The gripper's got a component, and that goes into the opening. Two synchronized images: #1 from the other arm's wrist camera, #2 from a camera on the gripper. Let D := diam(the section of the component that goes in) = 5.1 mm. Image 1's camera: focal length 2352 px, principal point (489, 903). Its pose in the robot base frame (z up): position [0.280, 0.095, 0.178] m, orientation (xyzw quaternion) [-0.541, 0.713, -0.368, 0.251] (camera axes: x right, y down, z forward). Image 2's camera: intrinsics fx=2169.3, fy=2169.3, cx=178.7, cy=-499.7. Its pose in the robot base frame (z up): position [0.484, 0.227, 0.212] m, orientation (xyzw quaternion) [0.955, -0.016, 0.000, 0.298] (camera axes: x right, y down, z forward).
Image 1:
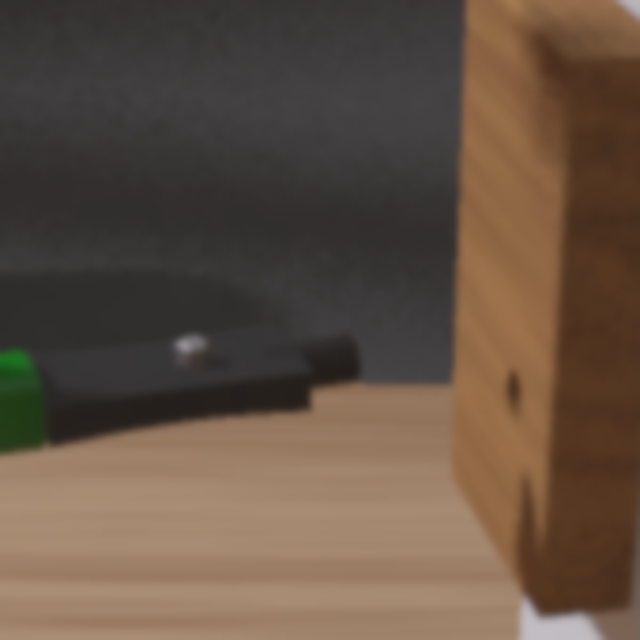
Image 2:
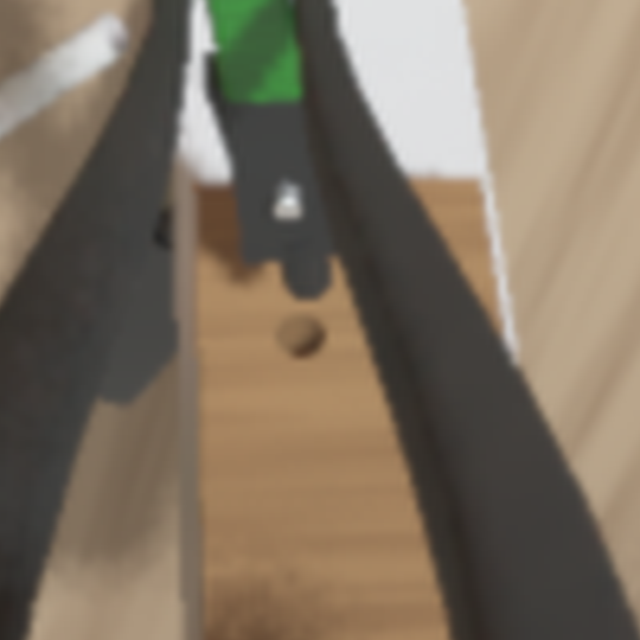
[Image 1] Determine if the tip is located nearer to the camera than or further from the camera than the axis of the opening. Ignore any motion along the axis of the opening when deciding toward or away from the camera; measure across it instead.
nearer
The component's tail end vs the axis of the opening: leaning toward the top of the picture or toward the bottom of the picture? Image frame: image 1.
down
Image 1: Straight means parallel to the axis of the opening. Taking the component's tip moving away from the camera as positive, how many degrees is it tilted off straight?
7°
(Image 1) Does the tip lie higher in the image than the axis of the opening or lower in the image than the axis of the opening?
higher
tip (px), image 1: (352, 358)
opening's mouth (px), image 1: (514, 395)
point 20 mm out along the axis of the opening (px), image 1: (323, 413)
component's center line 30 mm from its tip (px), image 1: (55, 397)
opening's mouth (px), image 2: (300, 335)
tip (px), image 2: (308, 280)
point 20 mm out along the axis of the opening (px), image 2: (301, 214)
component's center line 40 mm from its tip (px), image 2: (253, 8)
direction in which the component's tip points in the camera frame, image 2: [0.15, 0.81, 0.57]
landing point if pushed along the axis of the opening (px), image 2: (307, 382)
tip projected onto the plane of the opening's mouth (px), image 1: (515, 343)
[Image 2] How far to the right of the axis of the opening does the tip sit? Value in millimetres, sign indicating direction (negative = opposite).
0.7
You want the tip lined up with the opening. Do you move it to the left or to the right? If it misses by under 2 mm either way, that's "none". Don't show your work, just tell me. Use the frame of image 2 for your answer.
none
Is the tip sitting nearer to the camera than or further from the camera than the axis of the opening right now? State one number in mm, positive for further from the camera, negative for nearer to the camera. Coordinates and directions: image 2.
-5.4
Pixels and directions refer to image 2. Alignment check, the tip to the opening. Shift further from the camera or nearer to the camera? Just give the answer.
further
